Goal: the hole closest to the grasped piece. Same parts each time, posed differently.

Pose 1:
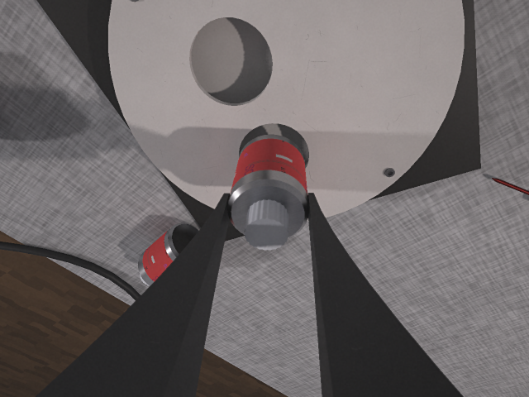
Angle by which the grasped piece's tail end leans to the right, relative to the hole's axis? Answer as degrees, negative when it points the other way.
0
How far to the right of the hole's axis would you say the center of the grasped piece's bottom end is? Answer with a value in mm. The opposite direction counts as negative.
-1
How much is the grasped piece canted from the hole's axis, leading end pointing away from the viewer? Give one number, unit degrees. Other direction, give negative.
-1
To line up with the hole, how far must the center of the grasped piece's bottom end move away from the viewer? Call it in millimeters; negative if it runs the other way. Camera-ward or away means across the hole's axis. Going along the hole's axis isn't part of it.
-2
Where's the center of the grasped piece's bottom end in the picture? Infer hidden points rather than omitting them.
[271, 162]
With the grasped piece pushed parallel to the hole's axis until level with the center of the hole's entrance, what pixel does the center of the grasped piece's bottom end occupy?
[271, 160]

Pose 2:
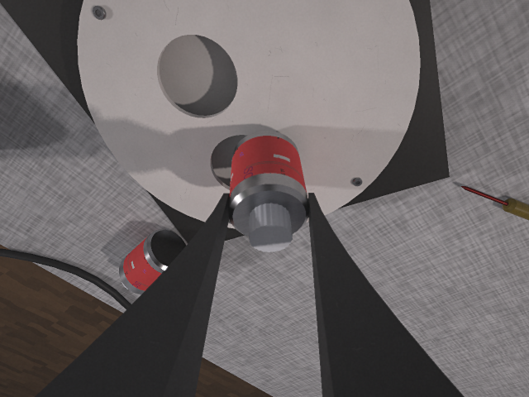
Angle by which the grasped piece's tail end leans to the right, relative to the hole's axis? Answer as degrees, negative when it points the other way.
6
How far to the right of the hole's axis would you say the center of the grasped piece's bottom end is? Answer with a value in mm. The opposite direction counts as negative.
11
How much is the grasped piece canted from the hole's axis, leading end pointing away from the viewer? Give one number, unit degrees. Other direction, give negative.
-6
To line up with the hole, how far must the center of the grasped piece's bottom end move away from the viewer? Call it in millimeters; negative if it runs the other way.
10
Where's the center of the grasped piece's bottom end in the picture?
[265, 157]
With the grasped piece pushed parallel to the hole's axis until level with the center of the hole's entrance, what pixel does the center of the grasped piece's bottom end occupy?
[265, 154]
